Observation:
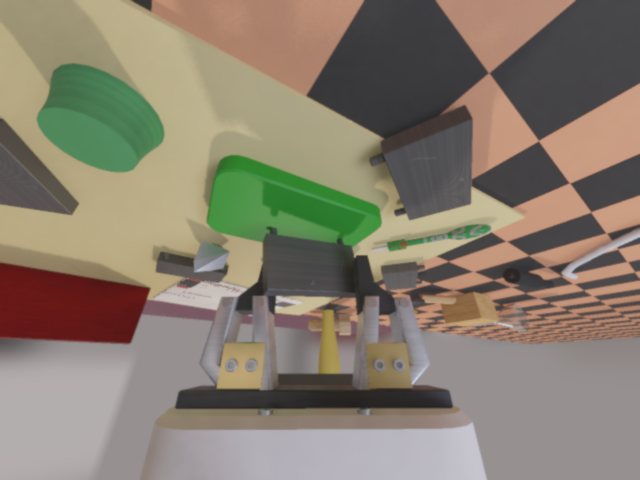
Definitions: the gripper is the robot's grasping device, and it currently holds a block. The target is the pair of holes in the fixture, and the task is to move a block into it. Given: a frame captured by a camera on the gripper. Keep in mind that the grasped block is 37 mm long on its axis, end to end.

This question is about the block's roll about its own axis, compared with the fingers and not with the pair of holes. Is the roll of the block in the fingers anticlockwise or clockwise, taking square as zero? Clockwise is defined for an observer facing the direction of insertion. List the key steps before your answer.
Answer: Across its leading end, its midline runs from (269, 228) to (342, 239)
Square in the fingers, that would run from (268, 238) to (347, 230)
So it's rolled about 25° clockwise
Answer: Clockwise

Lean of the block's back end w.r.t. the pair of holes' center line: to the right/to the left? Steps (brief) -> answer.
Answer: Leading end at (308, 234)
30 mm back along its center line: (315, 282)
If it were straight, that would be at (307, 283)
The difference has a component of 7.9 px to the right
At about 1.93 px/mm, that's 7.9 / 1.93 = 4.1 mm
Its back end leans asin(4.1 / 30) = 8° that way, so its leading end points to the left
Answer: Right

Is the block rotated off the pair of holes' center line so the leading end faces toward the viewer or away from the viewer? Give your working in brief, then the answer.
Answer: Leading end at (308, 234)
30 mm back along its center line: (315, 282)
If it were straight, that would be at (307, 283)
The difference has a component of 1.3 px toward the viewer
At about 0.62 px/mm, that's 1.3 / 0.62 = 2.1 mm
Its back end leans asin(2.1 / 30) = 4° that way, so its leading end points away from the viewer
Answer: Away

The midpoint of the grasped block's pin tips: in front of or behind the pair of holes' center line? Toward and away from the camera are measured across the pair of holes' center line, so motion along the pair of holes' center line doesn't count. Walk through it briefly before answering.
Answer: Leading end at (308, 234), pair of holes at (303, 236)
Gap along the axis ≈ 2.6 mm
Pushed straight in, it lands at (308, 230)
Its miss has a component of 6.3 px toward the viewer
Scale that way ≈ 0.84 px/mm
Offset = 6.3 / 0.84 = 7.5 mm
Answer: In front
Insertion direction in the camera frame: [0.00, -0.87, 0.49]
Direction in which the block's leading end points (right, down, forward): [-0.14, -0.83, 0.53]
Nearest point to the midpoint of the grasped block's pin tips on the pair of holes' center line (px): (302, 240)
